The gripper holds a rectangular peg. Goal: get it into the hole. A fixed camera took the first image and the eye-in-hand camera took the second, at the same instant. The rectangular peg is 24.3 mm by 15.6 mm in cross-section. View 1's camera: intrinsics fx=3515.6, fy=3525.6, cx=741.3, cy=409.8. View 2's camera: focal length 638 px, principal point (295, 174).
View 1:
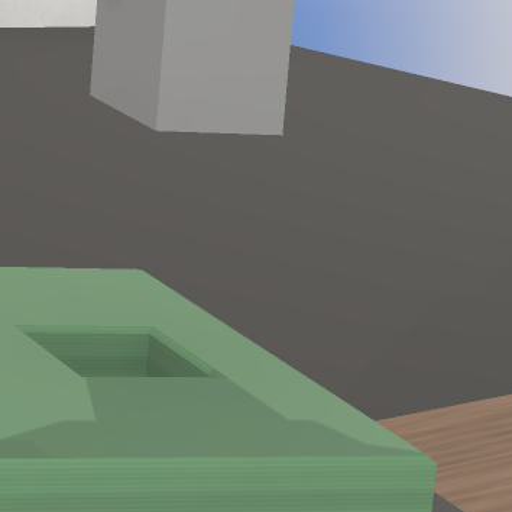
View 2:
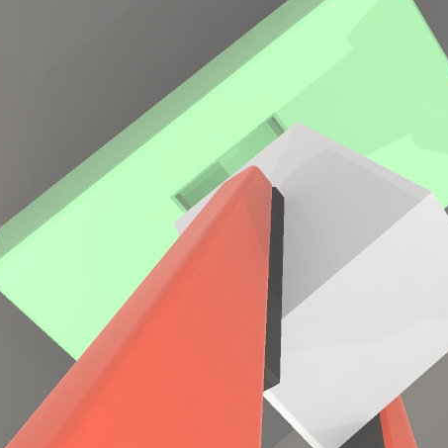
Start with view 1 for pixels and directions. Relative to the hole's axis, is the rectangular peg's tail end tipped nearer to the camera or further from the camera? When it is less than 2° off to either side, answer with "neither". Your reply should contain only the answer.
neither
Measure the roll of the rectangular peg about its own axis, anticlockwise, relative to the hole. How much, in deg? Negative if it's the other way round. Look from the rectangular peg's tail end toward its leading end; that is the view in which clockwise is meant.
0
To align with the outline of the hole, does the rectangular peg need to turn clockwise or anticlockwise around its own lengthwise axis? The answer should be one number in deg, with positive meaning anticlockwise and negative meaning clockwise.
0
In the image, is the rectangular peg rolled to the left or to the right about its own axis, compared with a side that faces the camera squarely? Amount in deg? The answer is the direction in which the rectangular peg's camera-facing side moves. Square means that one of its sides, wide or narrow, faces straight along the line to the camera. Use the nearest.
right, 20°
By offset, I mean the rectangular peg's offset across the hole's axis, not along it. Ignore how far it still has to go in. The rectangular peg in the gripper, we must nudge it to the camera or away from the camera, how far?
To the camera, 2.8 mm.
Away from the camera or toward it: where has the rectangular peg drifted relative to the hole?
Away from it
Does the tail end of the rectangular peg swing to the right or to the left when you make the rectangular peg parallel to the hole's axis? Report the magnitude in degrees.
0°
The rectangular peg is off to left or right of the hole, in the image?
Right
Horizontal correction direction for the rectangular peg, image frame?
left
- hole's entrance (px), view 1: (118, 350)
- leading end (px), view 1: (184, 114)
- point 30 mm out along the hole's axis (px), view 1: (139, 103)
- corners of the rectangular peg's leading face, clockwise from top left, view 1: (89, 95), (211, 99), (282, 135), (156, 130)
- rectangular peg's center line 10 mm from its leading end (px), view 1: (191, 31)
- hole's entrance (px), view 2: (249, 187)
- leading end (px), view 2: (265, 208)
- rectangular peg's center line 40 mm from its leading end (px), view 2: (370, 322)
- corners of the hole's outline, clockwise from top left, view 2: (175, 197), (274, 116), (319, 177), (225, 255)
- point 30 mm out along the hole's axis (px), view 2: (294, 234)
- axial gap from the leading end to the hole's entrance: 28.7 mm
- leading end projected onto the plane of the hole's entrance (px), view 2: (228, 167)
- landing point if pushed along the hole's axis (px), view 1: (164, 349)
